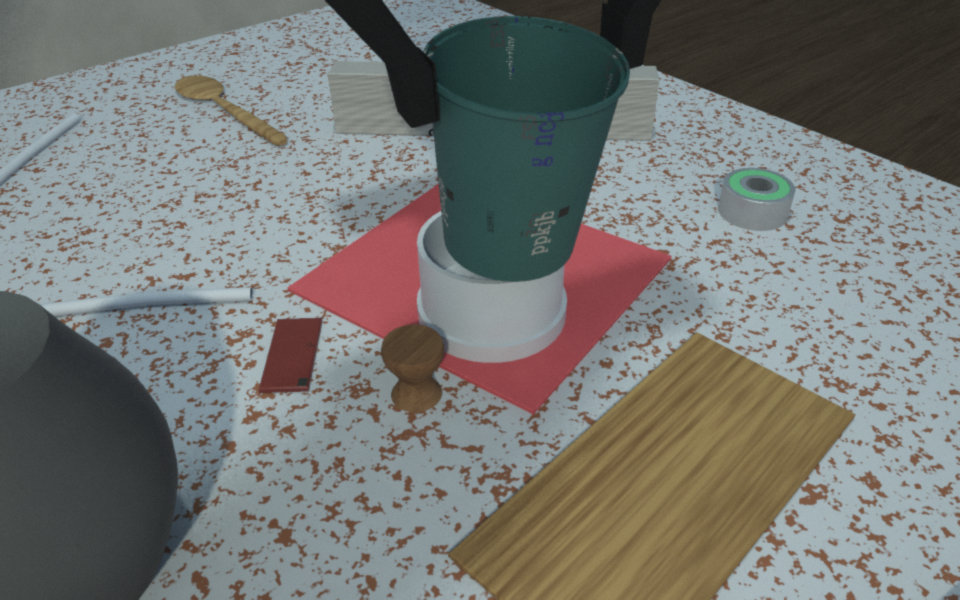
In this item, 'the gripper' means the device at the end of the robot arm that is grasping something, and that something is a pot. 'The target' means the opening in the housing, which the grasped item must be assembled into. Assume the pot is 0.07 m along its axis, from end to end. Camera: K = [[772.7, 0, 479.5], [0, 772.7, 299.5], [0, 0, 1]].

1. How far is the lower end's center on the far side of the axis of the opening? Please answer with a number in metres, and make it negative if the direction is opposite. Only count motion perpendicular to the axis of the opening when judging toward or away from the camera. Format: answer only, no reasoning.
-0.0112
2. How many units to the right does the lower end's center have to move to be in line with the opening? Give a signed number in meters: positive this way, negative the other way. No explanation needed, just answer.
-0.0067
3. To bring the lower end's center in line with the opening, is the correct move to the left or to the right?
left
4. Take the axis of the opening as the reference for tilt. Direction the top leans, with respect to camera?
Toward the camera.
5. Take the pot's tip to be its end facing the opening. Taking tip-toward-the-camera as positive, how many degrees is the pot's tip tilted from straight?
-5 degrees
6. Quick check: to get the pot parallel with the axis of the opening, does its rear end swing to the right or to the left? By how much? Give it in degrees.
left, 4°
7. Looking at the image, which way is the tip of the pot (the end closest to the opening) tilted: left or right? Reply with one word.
left
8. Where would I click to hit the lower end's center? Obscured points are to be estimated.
(508, 237)
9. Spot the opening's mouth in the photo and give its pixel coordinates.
(491, 238)
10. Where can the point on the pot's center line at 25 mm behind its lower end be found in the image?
(514, 182)
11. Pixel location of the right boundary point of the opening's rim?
(560, 238)
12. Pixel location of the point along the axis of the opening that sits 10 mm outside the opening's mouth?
(491, 216)
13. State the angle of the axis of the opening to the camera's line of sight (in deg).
56°
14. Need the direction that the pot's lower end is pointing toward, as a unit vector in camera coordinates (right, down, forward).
[-0.05, 0.72, 0.69]
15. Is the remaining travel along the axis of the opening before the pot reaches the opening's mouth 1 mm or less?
no
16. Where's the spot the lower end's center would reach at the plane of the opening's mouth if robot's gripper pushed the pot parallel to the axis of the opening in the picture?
(508, 255)
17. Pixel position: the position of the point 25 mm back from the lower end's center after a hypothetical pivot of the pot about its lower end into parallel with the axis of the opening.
(509, 178)
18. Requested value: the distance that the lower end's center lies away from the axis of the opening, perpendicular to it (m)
0.0130 m
